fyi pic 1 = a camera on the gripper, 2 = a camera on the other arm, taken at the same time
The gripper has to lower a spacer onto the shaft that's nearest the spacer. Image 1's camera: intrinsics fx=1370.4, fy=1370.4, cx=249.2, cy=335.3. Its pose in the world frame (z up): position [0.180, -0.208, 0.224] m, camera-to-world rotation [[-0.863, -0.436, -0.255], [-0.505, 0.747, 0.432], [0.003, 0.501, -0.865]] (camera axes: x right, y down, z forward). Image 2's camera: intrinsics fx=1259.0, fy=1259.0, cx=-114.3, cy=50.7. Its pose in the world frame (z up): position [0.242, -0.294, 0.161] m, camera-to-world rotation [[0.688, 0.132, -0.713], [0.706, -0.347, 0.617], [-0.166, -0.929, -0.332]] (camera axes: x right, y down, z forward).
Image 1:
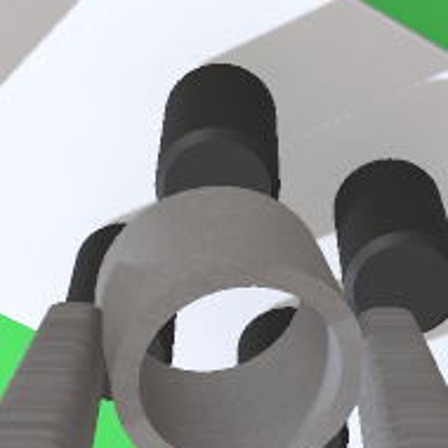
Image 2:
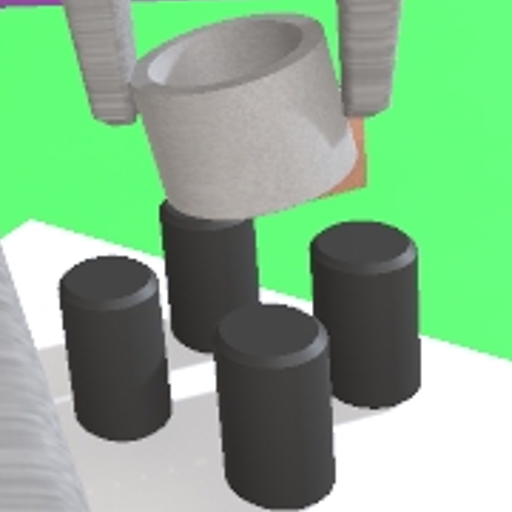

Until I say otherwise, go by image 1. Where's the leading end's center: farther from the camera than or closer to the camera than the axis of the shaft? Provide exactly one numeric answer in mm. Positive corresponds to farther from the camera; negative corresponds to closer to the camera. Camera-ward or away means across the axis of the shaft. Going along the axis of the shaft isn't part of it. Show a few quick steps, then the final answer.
Image 1: leading end at (211, 292), shaft at (217, 189)
Image 2: leading end at (258, 172), shaft at (268, 328)
Let g be the gap along the axis, d the offset away from image 1's camera, and s the offset to the right in image 1
s ≈ -0.2 mm
In image 1 it looks 13.5 mm out along the axis: 0.41 g + 0.91 d = 13.5
In image 2 it looks 24.9 mm out along the axis: 0.84 g + 0.55 d + 0.05 s = 24.9
Solving: g = 28.3 mm, d = 2.1 mm
Answer: 2.1
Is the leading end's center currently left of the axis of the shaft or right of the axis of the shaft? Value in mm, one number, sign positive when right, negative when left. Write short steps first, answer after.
Leading end at (211, 292), shaft at (217, 189)
Gap along the axis ≈ 28.5 mm
Pushed straight on, it lands at (215, 202)
Its miss has a component of 1.2 px left
Scale that way ≈ 6.64 px/mm
Offset = 1.2 / 6.64 = 0.2 mm
Answer: -0.2
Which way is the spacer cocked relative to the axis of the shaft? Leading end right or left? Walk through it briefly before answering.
Leading end at (211, 292)
20 mm back along its center line: (238, 370)
If it were straight, that would be at (208, 370)
The difference has a component of 30.3 px right
At about 8.3 px/mm, that's 30.3 / 8.3 = 3.7 mm
Its tail end leans asin(3.7 / 20) = 11° that way, so its leading end points left
Answer: Left
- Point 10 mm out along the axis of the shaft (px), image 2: (264, 277)
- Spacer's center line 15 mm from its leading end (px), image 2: (234, 90)
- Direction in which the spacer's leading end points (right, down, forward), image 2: [0.33, 0.90, 0.26]
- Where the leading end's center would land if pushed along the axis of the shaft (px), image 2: (270, 321)
